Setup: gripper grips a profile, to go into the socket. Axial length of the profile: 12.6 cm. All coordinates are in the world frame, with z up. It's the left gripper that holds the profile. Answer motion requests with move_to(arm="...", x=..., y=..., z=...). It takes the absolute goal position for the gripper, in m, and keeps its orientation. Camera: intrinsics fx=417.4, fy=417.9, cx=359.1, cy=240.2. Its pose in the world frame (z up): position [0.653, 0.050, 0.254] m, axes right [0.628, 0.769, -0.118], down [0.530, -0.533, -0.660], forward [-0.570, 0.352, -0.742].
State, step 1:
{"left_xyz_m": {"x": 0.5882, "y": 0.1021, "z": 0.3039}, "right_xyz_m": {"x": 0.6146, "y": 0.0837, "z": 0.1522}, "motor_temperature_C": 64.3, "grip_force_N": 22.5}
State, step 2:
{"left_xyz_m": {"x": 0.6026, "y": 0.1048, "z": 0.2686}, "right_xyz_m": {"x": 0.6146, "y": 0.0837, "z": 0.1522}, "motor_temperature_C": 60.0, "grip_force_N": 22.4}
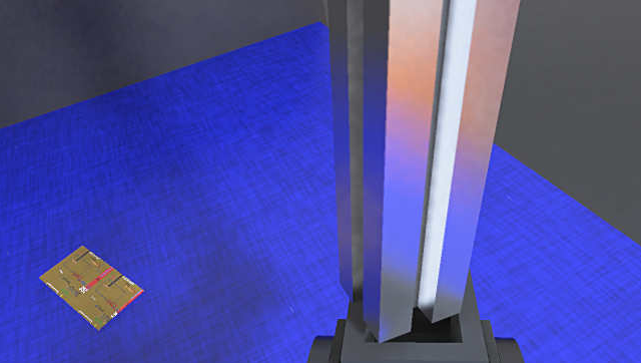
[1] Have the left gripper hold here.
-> move_to(arm="left", x=0.6026, y=0.1048, z=0.2686)
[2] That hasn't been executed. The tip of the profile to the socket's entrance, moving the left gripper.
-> move_to(arm="left", x=0.6053, y=0.1065, z=0.2656)
